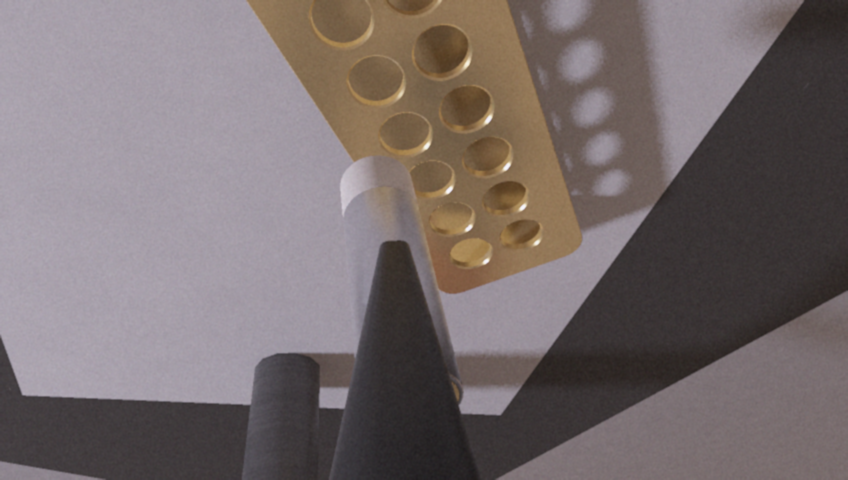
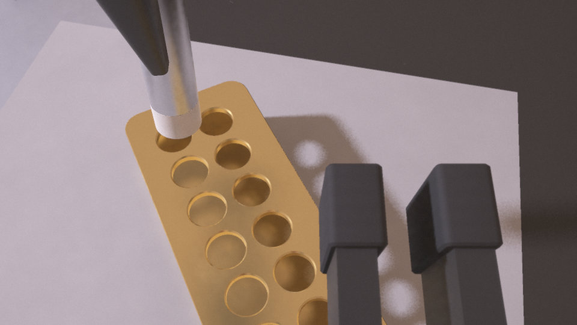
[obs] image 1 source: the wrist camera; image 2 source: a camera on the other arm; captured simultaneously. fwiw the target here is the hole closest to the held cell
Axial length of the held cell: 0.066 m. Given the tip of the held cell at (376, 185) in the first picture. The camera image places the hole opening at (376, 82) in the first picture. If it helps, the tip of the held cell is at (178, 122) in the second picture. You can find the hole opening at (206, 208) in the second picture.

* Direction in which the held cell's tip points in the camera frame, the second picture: [-0.04, 0.60, 0.80]

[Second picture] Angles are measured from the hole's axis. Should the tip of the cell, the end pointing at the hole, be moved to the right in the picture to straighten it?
Yes

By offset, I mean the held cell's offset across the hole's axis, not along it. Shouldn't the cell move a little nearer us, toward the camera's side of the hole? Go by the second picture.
Yes
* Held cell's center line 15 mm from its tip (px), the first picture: (382, 221)
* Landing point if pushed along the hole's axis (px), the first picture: (367, 65)
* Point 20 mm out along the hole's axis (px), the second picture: (200, 188)
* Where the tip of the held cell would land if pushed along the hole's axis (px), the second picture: (201, 197)
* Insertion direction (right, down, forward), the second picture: [0.01, 0.54, 0.84]

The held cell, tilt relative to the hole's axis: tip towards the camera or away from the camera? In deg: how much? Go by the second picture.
3.3° towards
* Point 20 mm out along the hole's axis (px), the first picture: (379, 115)
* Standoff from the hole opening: 62 mm
